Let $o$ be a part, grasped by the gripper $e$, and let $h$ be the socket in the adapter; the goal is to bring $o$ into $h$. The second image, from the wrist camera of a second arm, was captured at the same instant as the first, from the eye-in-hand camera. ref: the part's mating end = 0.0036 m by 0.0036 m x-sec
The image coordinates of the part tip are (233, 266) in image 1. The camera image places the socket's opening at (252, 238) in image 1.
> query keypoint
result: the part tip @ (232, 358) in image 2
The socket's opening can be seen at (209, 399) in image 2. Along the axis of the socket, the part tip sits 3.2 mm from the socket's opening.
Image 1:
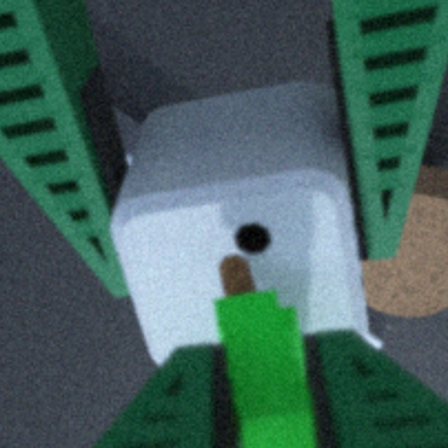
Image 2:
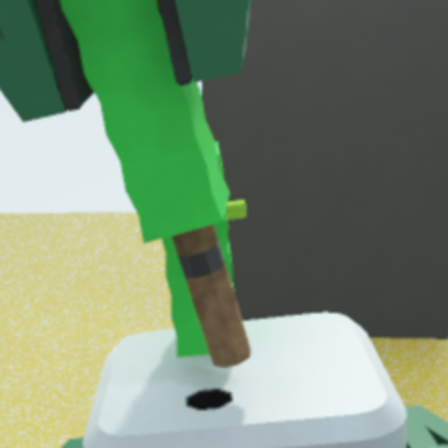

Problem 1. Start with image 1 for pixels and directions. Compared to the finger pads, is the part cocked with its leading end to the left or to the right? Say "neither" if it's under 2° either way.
left

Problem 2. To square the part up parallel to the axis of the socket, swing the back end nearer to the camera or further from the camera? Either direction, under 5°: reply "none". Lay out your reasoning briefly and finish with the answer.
If it were straight, the part would be seen about 33° from end-on
It's seen about 30° from end-on
Its back end leans 33 - 30 = 3° nearer to the camera, so its leading end points further from the camera
Final answer: none

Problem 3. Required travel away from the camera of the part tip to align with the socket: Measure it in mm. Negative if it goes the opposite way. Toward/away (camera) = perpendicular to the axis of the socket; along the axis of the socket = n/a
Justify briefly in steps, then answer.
Image 1: leading end at (233, 266), socket at (252, 238)
Image 2: leading end at (232, 358), socket at (209, 399)
Let g be the gap along the axis, d the offset away from image 1's camera, and s the offset to the right in image 1
s ≈ -2.1 mm
In image 1 it looks 3.6 mm out along the axis: 0.51 g + 0.86 d + 0.02 s = 3.6
In image 2 it looks 3.6 mm out along the axis: 0.9 g + 0.42 d + 0.14 s = 3.6
Solving: g = 3.2 mm, d = 2.3 mm
Final answer: -2.3

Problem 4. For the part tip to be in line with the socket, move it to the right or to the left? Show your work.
Leading end at (233, 266), socket at (252, 238)
Gap along the axis ≈ 3.2 mm
Pushed straight in, it lands at (234, 253)
Its miss has a component of 16.7 px to the left
Scale that way ≈ 8.1 px/mm
Offset = 16.7 / 8.1 = 2.1 mm
Final answer: right

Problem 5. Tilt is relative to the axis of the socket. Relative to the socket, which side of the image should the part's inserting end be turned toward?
Right

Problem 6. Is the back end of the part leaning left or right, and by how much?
Right, 10°
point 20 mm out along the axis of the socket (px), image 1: (245, 336)
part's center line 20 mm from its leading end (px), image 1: (257, 361)
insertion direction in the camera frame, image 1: [0.10, -0.59, 0.80]
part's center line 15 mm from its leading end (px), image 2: (184, 205)
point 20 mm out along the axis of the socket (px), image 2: (183, 184)
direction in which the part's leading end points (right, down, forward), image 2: [0.31, 0.84, 0.44]
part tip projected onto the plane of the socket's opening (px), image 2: (235, 389)
